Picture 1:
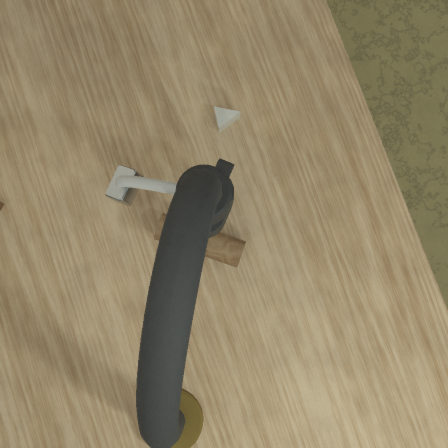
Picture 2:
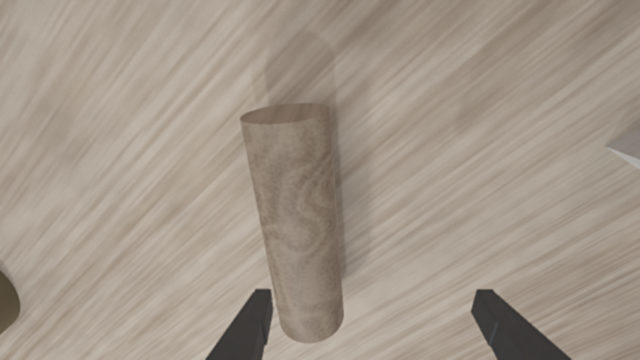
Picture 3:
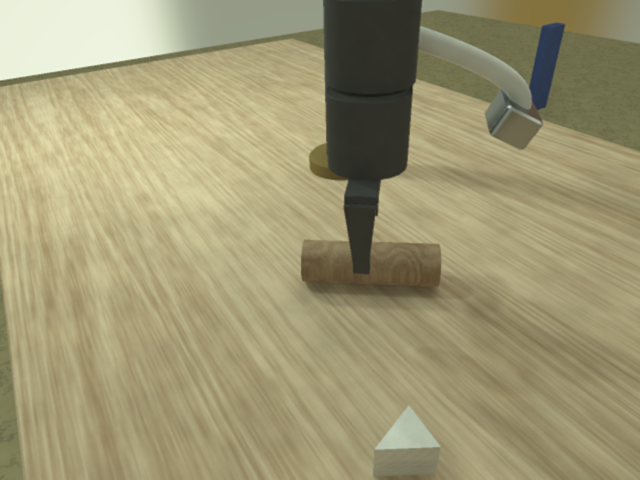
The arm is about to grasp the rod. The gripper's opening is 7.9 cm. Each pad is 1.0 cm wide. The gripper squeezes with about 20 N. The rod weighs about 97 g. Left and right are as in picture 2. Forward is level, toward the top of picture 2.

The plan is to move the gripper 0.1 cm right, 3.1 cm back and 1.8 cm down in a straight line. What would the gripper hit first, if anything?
Nothing
